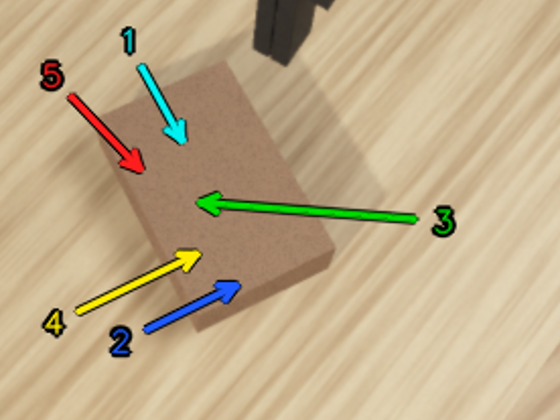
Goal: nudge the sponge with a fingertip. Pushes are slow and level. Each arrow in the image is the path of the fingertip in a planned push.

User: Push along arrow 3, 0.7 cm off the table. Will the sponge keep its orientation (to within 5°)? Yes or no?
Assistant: No
